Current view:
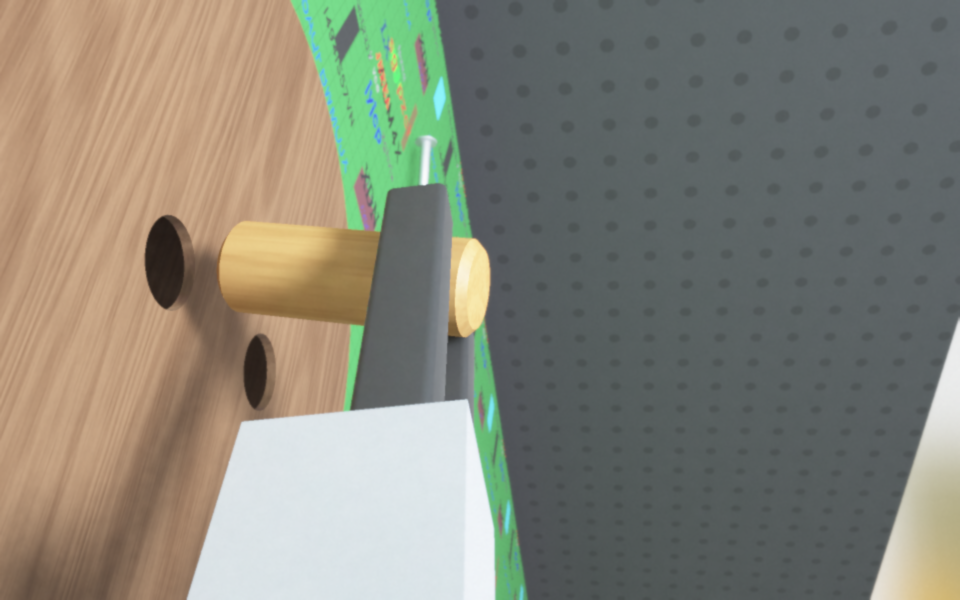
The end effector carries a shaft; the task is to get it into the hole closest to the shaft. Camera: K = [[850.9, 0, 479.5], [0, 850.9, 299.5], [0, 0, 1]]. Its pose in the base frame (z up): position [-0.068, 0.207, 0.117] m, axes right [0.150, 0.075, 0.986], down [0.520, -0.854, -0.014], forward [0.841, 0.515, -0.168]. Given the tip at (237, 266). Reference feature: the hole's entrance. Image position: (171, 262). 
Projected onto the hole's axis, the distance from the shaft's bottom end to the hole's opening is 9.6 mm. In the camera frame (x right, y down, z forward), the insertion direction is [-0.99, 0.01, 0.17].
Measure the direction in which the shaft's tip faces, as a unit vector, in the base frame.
[0.03, 0.14, -0.99]

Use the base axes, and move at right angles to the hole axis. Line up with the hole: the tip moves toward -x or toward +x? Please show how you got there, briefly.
Move toward the bottom of the picture ≈ -0.8 mm, along [0.56, -0.83, 0.00]
Move away from the viewer ≈ -5.3 mm, along [0.83, 0.56, 0.00]
x: -0.8 × 0.56 + -5.3 × 0.83 = -4.8 mm
Answer: -x

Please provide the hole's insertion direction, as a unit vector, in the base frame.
[0.00, 0.00, -1.00]

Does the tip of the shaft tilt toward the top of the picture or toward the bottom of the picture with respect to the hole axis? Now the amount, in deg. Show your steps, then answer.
Tip at (237, 266)
30 mm back along its center line: (397, 281)
If it were straight, that would be at (403, 262)
The difference has a component of 18.4 px toward the bottom of the picture
At about 5.94 px/mm, that's 18.4 / 5.94 = 3.1 mm
Its back end leans asin(3.1 / 30) = 6° that way, so its tip points toward the top of the picture
Answer: up, 6 degrees

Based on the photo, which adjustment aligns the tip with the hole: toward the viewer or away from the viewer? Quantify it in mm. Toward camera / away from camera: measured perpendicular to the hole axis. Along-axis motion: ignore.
toward, 5.3 mm

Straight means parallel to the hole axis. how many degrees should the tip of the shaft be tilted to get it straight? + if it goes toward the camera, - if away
+6°

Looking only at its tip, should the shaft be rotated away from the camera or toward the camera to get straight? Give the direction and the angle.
Toward the camera, 6°

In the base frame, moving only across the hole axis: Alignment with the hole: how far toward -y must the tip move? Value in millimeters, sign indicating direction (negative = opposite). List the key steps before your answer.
Move toward the bottom of the picture ≈ -0.8 mm, along [0.56, -0.83, 0.00]
Move away from the viewer ≈ -5.3 mm, along [0.83, 0.56, 0.00]
y: -0.8 × -0.83 + -5.3 × 0.56 = -2.3 mm
Answer: +2.3
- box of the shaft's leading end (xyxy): [216, 228, 257, 303]
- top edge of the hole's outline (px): (169, 214)
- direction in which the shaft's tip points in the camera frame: [-0.96, -0.09, 0.26]
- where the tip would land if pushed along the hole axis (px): (187, 267)
